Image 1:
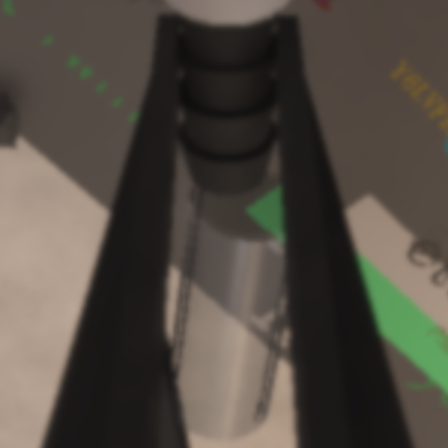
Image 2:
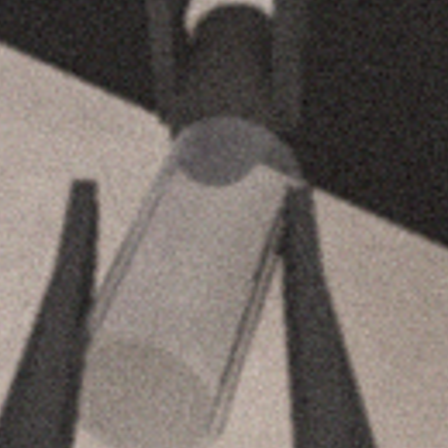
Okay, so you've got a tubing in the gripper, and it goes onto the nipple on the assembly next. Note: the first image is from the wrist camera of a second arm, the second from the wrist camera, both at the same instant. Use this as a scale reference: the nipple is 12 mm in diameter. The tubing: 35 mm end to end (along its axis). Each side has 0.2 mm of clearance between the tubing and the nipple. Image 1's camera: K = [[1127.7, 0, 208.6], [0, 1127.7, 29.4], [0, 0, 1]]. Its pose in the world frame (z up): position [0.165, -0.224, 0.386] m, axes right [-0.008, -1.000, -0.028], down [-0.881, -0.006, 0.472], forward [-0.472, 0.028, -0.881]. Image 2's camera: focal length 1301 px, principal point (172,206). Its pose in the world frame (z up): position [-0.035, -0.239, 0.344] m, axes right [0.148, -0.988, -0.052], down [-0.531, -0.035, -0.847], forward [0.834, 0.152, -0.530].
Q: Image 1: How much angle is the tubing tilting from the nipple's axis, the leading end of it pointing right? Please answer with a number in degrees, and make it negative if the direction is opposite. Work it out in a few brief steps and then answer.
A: Leading end at (248,200)
30 mm back along its center line: (221,372)
If it were straight, that would be at (246,372)
The difference has a component of 24.8 px left
At about 7.34 px/mm, that's 24.8 / 7.34 = 3.4 mm
Its tail end leans asin(3.4 / 30) = 7° that way, so its leading end points right
=> 7
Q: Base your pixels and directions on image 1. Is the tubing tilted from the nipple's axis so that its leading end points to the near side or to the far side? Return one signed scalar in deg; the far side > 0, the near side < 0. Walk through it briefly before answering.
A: Leading end at (248,200)
30 mm back along its center line: (221,372)
If it were straight, that would be at (246,372)
The difference has a component of 0.7 px to the near side
At about 5.65 px/mm, that's 0.7 / 5.65 = 0.1 mm
Its tail end leans asin(0.1 / 30) = 0° that way
=> 0
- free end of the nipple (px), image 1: (227,171)
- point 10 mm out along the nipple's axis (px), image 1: (227,234)
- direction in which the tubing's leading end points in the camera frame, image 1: [0.10, -0.86, -0.50]
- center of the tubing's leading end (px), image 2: (233,175)
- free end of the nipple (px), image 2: (214,151)
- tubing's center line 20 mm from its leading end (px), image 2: (186,291)
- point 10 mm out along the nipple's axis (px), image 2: (202,203)
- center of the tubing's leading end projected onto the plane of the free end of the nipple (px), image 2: (237,152)
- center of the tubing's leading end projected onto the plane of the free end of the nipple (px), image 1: (248,170)
